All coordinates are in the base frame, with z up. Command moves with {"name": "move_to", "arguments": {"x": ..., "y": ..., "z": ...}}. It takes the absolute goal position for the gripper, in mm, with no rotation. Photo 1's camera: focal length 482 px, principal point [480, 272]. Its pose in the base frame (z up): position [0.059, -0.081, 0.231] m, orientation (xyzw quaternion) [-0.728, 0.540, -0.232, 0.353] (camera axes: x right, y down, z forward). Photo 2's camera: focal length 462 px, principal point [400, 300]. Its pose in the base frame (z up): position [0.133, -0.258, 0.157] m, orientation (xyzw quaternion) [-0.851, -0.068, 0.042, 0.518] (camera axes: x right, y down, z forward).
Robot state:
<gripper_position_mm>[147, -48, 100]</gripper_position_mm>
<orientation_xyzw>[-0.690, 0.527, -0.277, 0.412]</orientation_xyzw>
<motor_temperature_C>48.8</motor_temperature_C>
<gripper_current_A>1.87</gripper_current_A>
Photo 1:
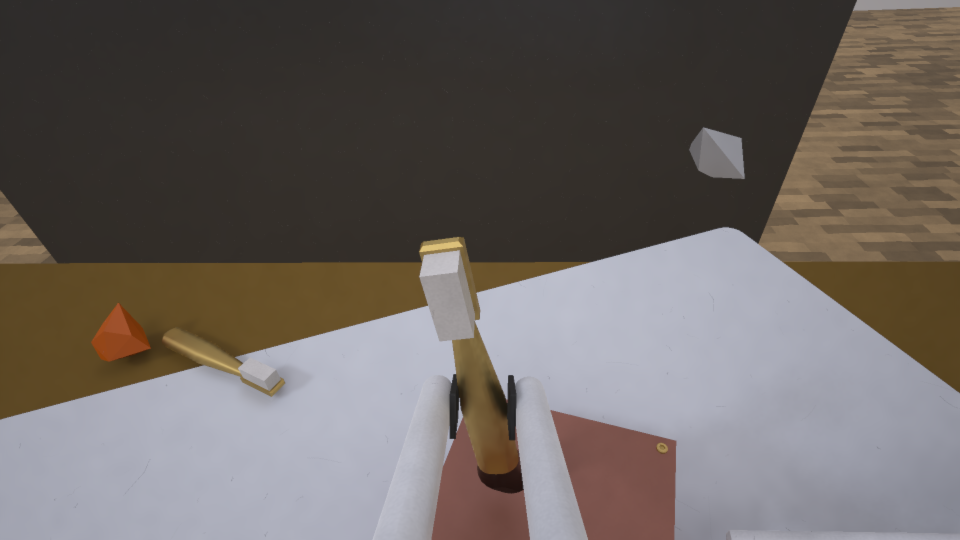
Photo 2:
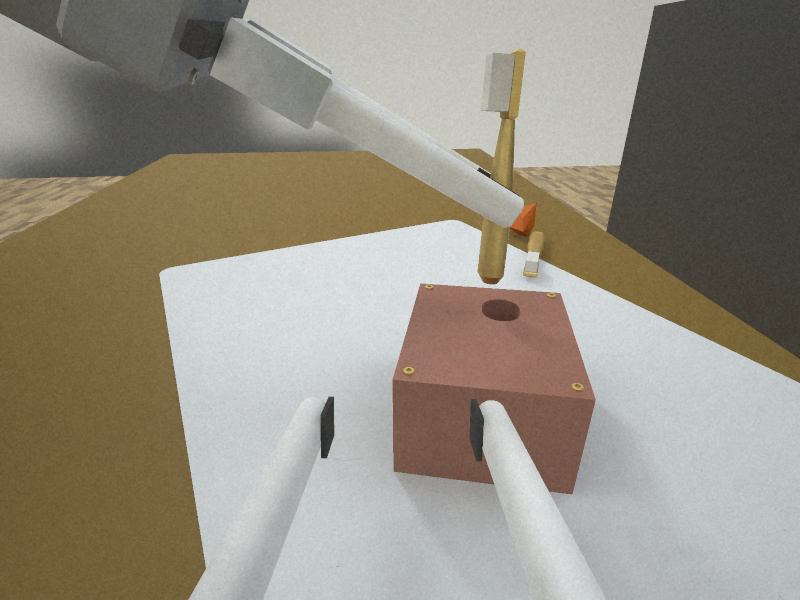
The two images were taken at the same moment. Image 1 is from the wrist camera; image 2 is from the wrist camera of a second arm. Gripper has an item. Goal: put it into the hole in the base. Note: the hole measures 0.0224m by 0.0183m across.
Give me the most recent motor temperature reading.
48.8 C
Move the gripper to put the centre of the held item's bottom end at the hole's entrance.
{"name": "move_to", "arguments": {"x": 154, "y": -48, "z": 85}}
